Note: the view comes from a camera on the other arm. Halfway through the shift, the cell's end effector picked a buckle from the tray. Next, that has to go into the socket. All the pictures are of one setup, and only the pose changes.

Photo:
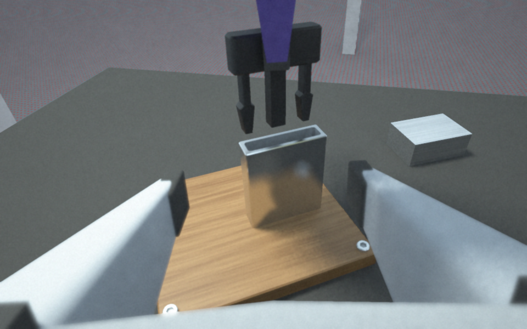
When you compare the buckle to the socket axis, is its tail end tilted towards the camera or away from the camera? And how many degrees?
away, 2.9 degrees
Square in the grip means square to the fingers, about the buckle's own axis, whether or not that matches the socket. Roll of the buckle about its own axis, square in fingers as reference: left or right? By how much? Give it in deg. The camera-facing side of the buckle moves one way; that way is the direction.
right, 20.4 degrees
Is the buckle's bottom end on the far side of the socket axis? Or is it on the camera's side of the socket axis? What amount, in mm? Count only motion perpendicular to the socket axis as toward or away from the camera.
far side, 2.0 mm
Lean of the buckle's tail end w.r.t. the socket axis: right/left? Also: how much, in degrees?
right, 0.6 degrees
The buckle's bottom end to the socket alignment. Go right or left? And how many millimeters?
right, 3.5 mm
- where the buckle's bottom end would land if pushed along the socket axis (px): (276, 136)
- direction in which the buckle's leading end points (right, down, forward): [0.03, 0.82, 0.57]

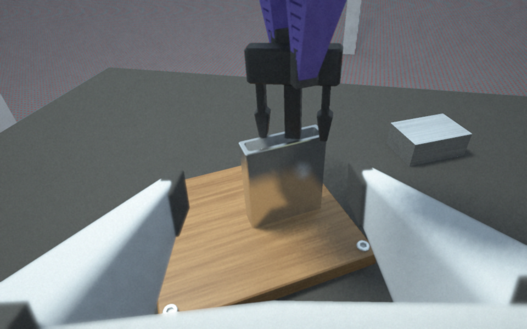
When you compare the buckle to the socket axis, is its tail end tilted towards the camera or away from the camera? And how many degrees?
away, 1.3 degrees
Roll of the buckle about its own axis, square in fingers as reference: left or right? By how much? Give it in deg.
left, 31.2 degrees
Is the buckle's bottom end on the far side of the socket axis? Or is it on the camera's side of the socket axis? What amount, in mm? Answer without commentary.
far side, 1.8 mm
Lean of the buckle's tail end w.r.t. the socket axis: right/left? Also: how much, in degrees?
left, 0.7 degrees
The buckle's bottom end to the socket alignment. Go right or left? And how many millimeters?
left, 5.1 mm
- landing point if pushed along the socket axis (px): (293, 136)
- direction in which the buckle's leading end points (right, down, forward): [0.05, 0.80, 0.59]

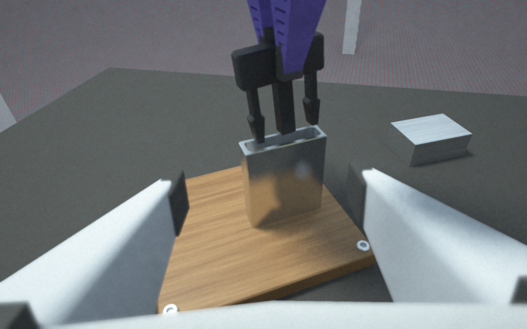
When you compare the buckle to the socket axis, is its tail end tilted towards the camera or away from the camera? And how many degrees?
away, 0.4 degrees
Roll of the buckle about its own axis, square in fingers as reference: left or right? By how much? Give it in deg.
right, 0.1 degrees
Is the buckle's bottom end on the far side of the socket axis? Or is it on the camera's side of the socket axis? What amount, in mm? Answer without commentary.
far side, 4.9 mm
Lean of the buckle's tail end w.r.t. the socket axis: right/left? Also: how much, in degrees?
left, 4.4 degrees
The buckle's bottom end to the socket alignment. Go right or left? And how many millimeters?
left, 1.6 mm
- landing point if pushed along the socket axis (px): (286, 133)
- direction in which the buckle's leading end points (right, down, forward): [0.12, 0.79, 0.60]

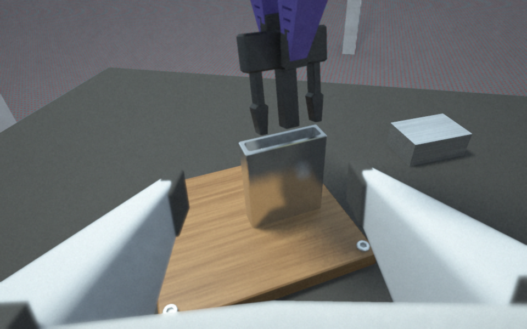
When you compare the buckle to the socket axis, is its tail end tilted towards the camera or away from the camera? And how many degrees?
away, 14.0 degrees
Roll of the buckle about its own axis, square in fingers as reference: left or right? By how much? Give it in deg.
left, 0.4 degrees
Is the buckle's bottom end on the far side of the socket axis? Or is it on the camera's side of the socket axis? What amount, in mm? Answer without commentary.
far side, 1.2 mm
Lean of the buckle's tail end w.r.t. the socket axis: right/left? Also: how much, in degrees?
left, 3.9 degrees
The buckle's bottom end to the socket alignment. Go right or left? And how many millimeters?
left, 3.1 mm
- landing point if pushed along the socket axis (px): (289, 137)
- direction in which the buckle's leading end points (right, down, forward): [0.10, 0.91, 0.40]

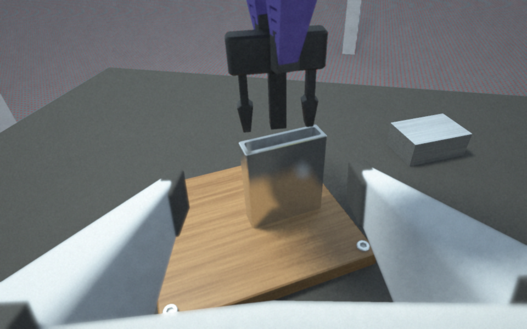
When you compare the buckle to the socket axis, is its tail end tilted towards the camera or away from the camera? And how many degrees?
0.0 degrees
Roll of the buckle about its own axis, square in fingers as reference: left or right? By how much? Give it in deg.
left, 14.3 degrees
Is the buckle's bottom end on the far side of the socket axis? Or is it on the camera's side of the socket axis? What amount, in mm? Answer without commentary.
camera's side, 0.3 mm
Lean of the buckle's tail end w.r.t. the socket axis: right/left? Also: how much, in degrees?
0.0 degrees
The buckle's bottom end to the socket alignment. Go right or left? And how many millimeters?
right, 2.5 mm
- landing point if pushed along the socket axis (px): (278, 138)
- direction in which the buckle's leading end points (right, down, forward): [0.04, 0.79, 0.61]

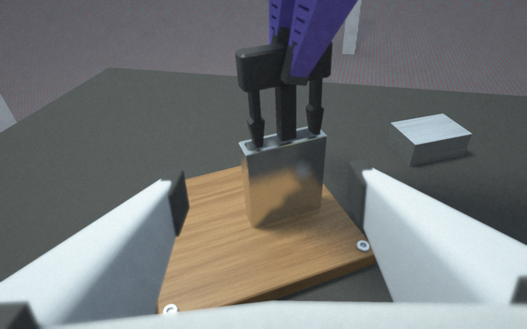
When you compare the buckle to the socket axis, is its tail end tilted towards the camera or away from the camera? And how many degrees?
away, 2.7 degrees
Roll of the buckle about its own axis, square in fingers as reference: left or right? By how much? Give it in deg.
0.0 degrees
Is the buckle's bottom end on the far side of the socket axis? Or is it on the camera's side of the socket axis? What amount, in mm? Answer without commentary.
camera's side, 1.6 mm
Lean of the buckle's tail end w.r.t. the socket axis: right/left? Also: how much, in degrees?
left, 0.8 degrees
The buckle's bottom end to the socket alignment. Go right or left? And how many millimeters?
left, 1.6 mm
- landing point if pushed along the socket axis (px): (286, 140)
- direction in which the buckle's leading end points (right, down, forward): [0.05, 0.82, 0.57]

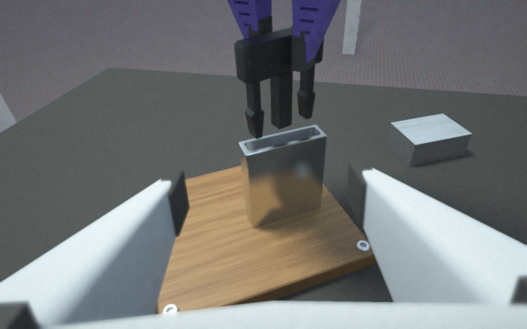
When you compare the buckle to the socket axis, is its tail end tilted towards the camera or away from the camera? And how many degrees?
towards, 1.5 degrees
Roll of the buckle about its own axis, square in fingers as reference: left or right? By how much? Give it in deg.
left, 25.0 degrees
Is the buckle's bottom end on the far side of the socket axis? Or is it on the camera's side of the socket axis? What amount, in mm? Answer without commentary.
far side, 3.7 mm
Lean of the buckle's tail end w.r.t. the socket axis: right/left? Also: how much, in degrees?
right, 0.5 degrees
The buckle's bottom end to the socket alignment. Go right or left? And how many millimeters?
right, 0.7 mm
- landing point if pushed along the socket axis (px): (281, 134)
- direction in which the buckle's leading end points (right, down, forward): [0.03, 0.77, 0.63]

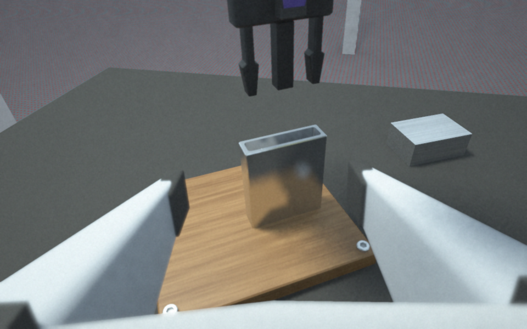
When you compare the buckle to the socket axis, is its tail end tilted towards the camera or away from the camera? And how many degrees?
0.0 degrees
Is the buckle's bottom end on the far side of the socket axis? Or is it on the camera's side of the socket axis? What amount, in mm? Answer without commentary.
0.0 mm
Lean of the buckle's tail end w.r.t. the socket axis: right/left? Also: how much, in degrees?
0.0 degrees
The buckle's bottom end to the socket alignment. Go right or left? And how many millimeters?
0.0 mm
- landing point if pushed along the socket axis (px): (283, 138)
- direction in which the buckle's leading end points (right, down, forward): [0.04, 0.79, 0.61]
